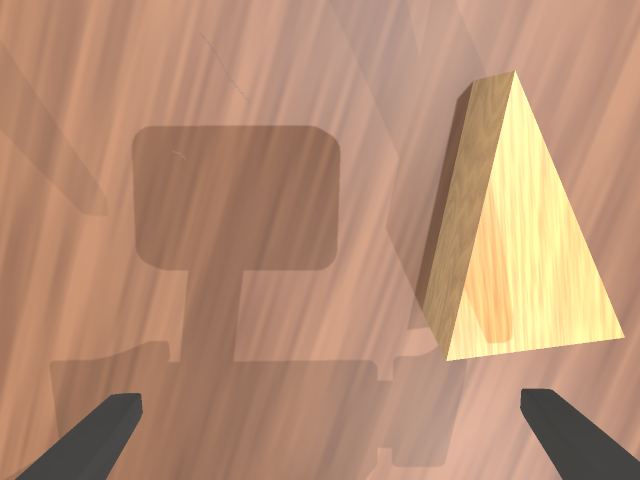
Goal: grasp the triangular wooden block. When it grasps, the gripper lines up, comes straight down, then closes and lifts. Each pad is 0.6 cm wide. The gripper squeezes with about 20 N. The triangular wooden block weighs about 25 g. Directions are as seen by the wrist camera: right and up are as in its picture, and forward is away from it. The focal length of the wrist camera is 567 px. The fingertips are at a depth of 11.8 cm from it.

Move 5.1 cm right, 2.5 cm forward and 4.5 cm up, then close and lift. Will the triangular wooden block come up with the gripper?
Yes.

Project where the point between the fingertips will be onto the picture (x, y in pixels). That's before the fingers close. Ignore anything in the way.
(531, 193)

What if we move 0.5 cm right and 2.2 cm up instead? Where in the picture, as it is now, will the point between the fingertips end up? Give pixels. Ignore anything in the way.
(352, 298)

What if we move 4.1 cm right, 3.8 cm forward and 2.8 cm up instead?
(478, 259)

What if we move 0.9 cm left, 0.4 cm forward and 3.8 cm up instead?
(289, 220)

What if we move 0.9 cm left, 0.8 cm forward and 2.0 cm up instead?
(288, 302)

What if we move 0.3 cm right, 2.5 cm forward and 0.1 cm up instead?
(339, 368)
